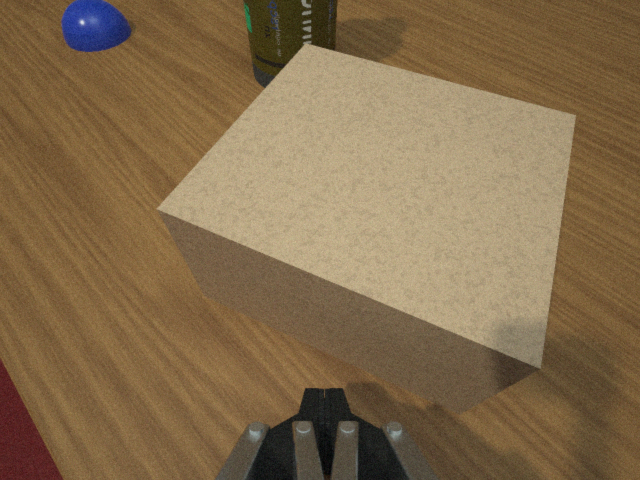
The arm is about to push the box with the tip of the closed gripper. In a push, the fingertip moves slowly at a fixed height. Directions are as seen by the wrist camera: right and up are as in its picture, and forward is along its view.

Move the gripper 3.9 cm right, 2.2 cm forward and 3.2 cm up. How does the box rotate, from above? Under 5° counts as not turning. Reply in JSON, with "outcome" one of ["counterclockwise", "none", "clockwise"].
{"outcome": "counterclockwise"}

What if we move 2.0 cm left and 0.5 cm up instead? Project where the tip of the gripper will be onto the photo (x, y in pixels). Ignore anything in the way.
[272, 400]
